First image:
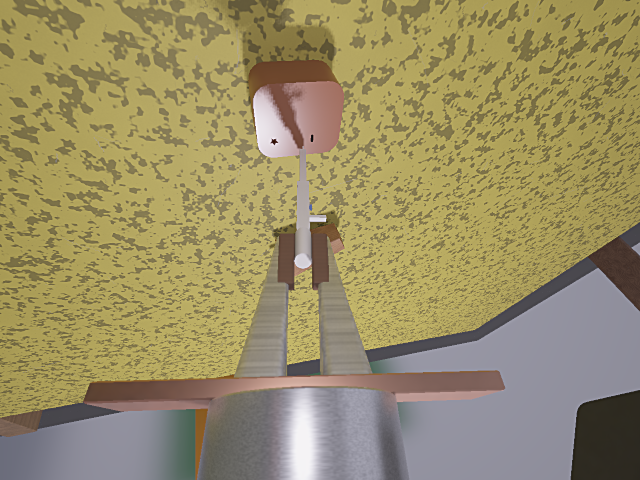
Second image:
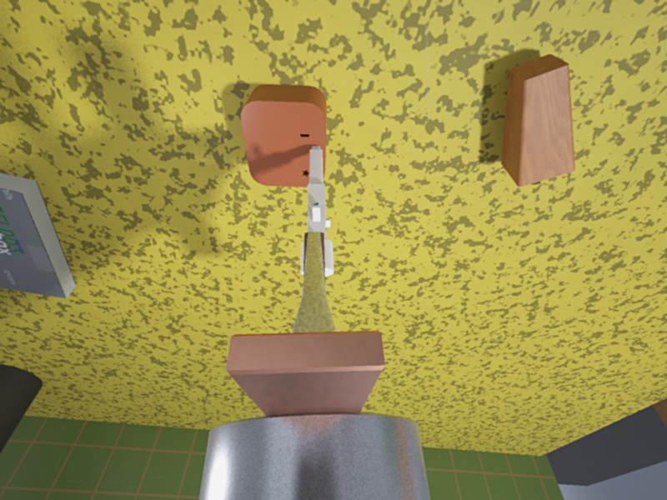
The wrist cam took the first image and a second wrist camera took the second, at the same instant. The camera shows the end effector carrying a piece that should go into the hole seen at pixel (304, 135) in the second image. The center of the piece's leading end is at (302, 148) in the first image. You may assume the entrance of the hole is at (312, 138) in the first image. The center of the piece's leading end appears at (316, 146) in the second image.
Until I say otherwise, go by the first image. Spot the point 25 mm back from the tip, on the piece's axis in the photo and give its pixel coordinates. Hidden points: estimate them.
(302, 178)
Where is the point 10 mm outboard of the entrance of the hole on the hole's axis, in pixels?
(316, 148)
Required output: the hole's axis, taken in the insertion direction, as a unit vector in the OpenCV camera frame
[-0.24, -0.78, 0.58]
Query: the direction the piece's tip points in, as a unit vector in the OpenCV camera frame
[-0.04, -0.82, 0.57]
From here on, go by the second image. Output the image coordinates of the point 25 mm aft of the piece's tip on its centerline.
(316, 179)
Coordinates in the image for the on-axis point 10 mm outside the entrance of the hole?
(303, 144)
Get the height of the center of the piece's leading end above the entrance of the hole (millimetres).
1
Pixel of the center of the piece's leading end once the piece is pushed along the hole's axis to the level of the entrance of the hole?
(316, 146)
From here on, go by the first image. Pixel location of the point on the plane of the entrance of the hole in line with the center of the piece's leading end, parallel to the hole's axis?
(302, 147)
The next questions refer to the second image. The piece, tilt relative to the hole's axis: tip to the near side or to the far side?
Near side
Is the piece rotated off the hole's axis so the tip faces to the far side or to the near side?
Near side
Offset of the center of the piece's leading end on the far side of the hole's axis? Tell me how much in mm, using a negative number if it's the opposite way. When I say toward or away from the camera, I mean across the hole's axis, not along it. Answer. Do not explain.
5
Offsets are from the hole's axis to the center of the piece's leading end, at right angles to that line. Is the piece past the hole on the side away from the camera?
Yes
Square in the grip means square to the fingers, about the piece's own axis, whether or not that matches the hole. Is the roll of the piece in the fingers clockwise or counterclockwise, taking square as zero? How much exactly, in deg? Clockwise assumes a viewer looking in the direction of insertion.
Hard to tell from this view: probably between 18.0° clockwise and 12.0° counterclockwise. I'd look again from closer, or from another side.
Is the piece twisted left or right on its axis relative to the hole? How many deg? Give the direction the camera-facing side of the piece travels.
Can't tell exactly from this view: probably between 12.0° left and 18.0° right. A closer look or another angle would help.
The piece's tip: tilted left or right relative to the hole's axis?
Left
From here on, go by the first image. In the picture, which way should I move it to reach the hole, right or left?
right
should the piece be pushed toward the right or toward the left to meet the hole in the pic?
toward the right
